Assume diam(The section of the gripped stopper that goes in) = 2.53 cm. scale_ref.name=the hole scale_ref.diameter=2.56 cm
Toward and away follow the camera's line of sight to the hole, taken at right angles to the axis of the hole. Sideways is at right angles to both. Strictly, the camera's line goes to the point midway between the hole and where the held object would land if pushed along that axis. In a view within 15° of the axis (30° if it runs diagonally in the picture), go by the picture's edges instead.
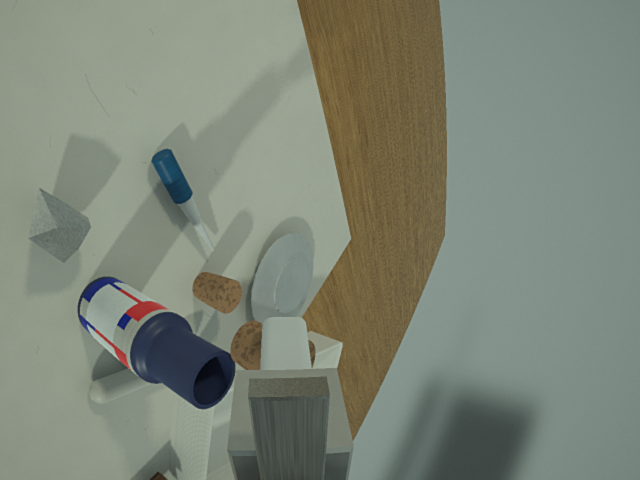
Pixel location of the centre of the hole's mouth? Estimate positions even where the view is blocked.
[213, 380]
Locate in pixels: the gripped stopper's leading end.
[247, 342]
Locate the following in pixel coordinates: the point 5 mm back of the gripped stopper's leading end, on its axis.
[254, 346]
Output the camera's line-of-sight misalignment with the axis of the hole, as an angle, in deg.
54.7°
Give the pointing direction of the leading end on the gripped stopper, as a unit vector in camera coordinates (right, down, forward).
[-0.83, -0.23, 0.51]
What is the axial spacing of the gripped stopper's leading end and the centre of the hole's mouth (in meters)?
0.0018 m
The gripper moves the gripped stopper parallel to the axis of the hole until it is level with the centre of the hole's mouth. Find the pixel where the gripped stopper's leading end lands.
[244, 341]
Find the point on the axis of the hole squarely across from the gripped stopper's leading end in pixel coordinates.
[216, 382]
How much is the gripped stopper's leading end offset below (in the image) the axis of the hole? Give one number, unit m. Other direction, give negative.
-0.0238
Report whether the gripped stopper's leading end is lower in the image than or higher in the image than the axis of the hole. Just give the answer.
Higher
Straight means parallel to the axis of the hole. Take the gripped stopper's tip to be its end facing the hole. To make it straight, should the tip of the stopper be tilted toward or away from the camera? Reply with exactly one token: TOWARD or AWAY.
TOWARD
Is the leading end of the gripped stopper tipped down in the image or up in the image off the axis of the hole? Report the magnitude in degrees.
Up, 2.5°
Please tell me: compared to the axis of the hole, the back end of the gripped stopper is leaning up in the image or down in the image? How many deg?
Down, 2.5°
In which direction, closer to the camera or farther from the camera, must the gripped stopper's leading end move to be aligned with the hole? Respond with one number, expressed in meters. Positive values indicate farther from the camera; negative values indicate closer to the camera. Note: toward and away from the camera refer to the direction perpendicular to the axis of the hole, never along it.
-0.0071
